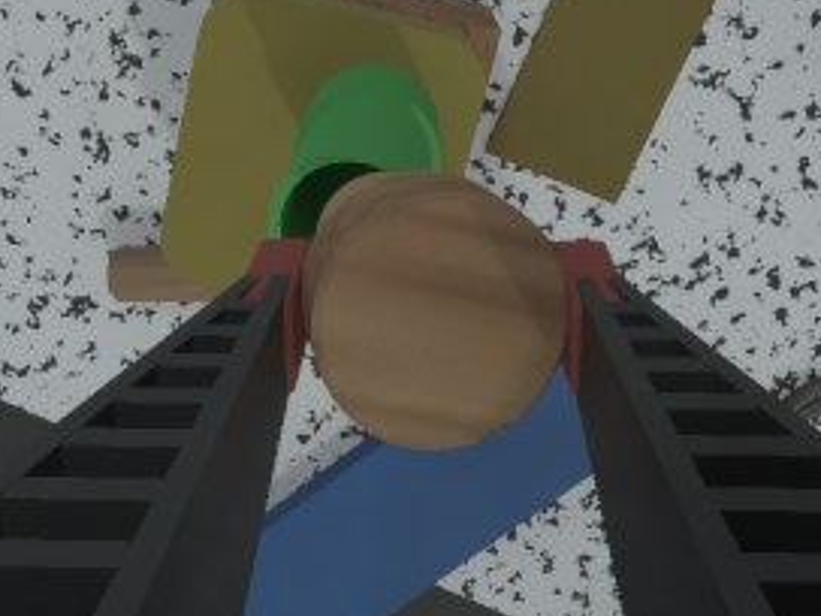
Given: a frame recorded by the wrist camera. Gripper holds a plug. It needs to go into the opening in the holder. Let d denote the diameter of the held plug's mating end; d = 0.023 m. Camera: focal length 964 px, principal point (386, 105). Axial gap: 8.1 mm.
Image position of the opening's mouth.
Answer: (349, 228)

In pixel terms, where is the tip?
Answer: (382, 238)

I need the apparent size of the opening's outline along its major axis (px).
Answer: 140

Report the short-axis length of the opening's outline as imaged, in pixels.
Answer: 131

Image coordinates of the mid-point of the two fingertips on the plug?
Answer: (431, 280)

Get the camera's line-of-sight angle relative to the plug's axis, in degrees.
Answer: 18

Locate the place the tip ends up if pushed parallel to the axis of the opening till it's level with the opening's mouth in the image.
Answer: (385, 221)

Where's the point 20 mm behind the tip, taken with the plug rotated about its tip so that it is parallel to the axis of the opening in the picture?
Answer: (375, 289)

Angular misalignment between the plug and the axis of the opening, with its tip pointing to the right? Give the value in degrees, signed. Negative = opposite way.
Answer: -12

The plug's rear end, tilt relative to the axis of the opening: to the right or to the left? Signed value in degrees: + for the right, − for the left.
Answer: 12

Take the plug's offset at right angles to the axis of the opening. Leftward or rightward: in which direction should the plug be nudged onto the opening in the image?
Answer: Leftward

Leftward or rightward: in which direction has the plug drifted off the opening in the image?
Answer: Rightward

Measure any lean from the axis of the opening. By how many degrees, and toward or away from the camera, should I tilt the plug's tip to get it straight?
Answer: 9 degrees, toward the camera.

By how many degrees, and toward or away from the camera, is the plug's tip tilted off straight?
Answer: 9 degrees, away from the camera.

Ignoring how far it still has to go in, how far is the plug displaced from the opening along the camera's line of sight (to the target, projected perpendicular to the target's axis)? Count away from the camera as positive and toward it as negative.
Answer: -2.6 mm

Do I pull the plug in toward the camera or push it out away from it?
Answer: Push it out away from the camera, 2.6 mm.

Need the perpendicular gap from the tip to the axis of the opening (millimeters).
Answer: 6.2
